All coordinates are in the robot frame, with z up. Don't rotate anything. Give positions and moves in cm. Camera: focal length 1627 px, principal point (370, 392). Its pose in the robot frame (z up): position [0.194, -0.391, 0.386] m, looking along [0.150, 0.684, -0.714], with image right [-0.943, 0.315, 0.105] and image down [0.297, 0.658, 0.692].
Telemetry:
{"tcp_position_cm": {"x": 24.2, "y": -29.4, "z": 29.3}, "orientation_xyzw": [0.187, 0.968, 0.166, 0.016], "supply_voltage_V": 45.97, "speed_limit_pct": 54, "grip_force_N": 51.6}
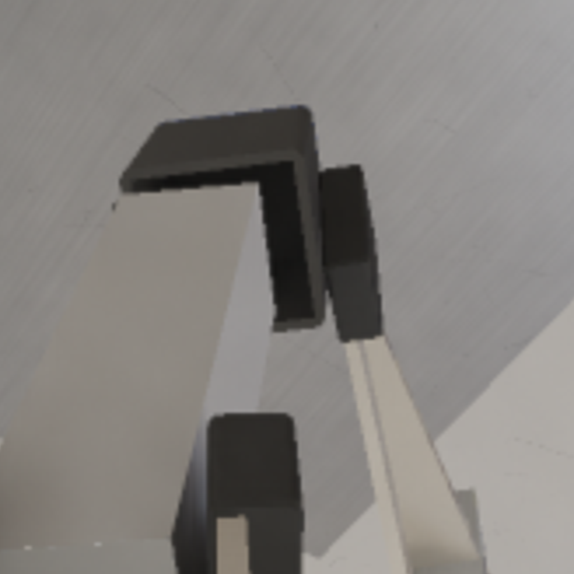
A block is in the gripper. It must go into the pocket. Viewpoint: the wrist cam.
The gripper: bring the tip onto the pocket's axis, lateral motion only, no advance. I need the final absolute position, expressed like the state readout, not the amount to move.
{"x": 24.4, "y": -28.8, "z": 29.6}
